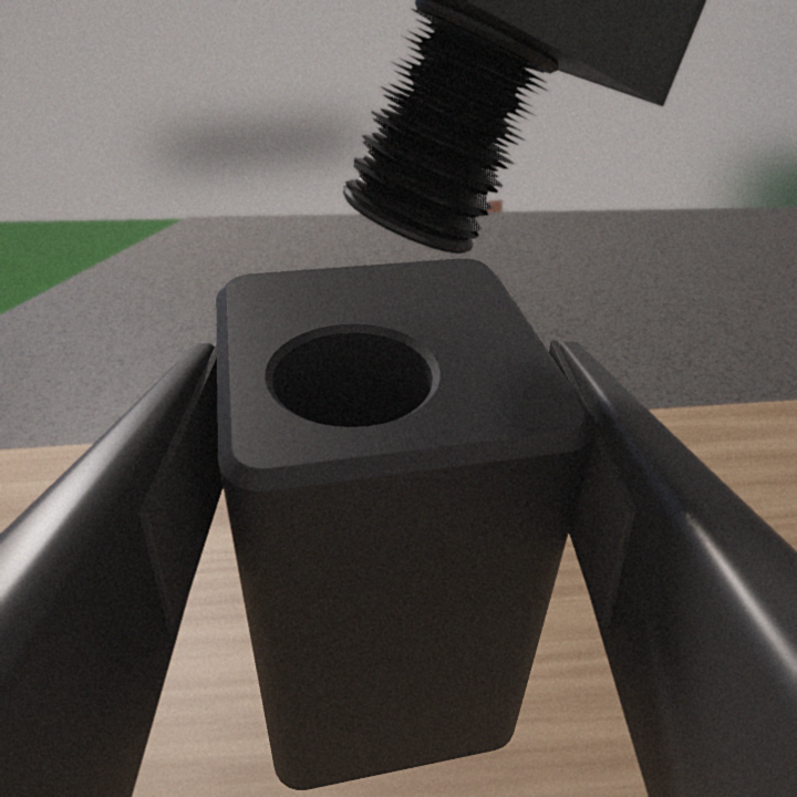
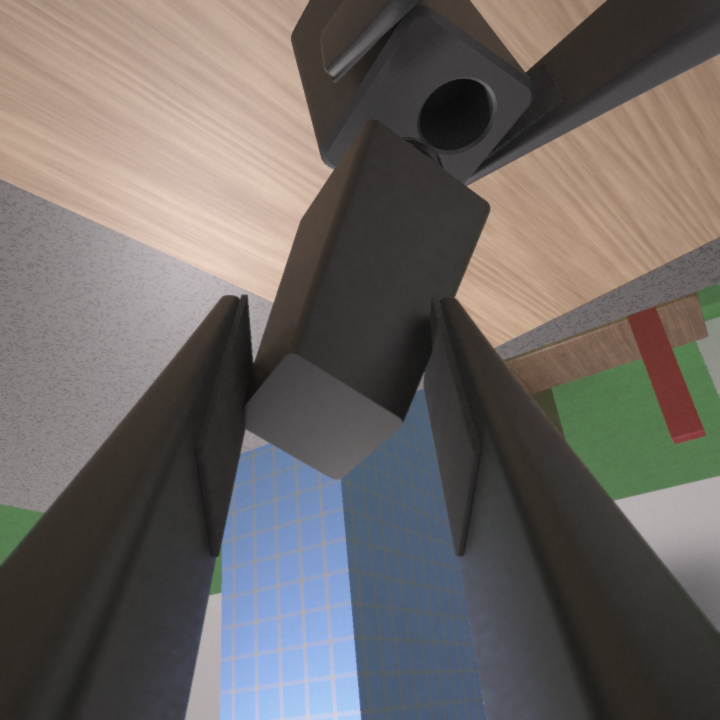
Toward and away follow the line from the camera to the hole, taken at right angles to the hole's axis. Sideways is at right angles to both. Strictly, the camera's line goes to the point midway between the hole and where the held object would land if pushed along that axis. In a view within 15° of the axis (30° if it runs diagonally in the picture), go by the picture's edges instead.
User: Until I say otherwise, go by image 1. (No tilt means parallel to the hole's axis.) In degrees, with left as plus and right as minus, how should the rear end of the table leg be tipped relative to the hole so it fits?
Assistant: +21.6°

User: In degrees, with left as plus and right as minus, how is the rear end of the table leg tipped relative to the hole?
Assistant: -21.6°

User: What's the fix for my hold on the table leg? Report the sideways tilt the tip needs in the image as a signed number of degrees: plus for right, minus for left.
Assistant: 21.6°

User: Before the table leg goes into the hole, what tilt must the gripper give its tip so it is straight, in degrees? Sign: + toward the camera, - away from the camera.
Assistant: -10.7°

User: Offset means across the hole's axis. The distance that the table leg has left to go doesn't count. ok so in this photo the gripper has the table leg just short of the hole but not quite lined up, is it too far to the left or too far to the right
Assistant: too far to the right

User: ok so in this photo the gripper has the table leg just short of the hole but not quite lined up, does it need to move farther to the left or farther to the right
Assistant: farther to the left

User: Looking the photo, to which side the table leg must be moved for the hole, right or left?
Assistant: Left

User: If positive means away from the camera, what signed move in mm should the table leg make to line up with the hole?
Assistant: -13.2 mm

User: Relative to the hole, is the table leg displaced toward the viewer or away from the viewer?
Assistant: Away from the viewer

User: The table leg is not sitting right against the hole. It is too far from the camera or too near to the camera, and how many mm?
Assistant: Too far from the camera, by 13.2 mm.
